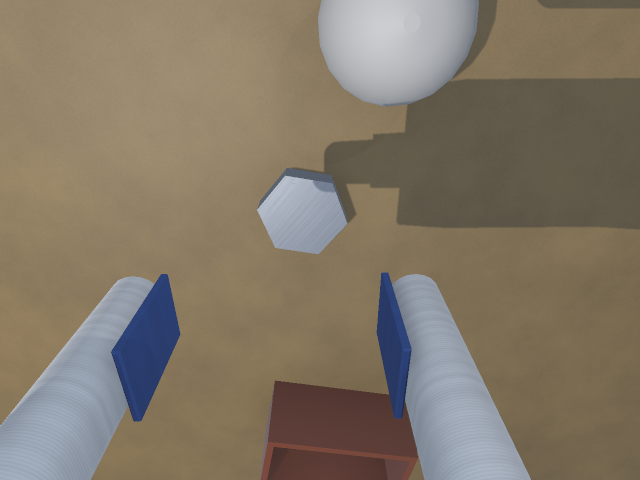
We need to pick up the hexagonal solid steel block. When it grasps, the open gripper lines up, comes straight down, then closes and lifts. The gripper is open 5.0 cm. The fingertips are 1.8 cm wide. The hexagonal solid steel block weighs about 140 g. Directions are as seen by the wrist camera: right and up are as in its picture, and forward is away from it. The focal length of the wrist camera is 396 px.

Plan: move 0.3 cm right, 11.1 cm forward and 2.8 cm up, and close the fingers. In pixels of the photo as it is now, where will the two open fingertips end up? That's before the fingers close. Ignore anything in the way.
(257, 217) and (352, 216)

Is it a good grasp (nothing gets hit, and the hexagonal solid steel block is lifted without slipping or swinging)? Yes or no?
Yes
